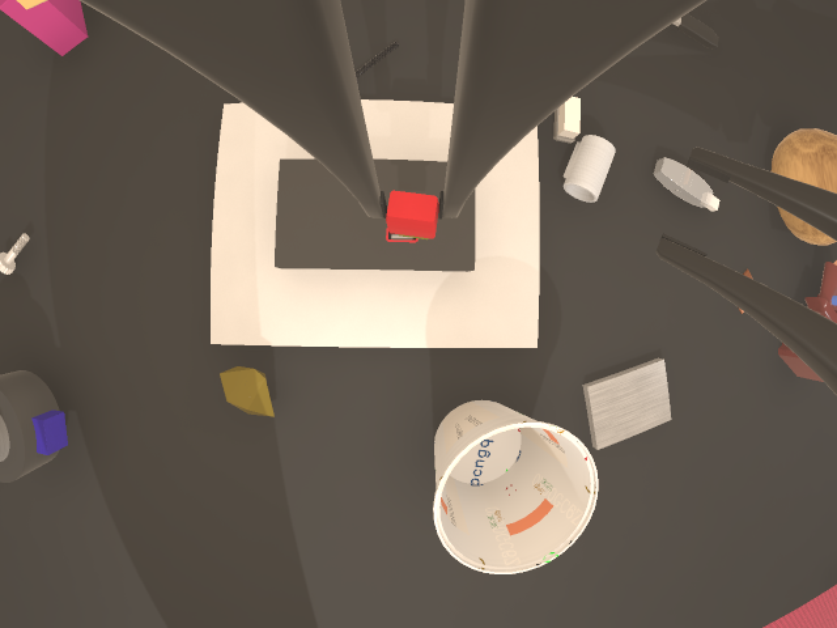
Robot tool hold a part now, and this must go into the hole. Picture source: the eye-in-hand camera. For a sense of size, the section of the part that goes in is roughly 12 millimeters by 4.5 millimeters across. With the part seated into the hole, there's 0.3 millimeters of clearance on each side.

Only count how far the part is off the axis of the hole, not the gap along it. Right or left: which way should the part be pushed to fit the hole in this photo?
It should be pushed to the left.
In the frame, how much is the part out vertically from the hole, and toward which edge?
2.3 mm, toward the bottom edge
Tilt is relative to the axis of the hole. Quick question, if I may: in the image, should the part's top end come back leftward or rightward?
It should come back 6° rightward.
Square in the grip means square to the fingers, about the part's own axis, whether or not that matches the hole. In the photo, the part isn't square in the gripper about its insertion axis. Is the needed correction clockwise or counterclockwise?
Counterclockwise
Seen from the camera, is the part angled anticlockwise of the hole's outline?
No
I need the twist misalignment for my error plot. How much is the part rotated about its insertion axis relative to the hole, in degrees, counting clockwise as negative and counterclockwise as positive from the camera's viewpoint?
-8°
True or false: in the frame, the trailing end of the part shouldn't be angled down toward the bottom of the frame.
False
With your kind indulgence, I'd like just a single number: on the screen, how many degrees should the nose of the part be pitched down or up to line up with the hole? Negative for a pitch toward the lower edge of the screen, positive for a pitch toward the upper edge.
+9°
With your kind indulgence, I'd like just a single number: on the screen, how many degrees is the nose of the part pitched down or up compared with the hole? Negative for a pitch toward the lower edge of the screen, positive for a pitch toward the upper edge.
-9°
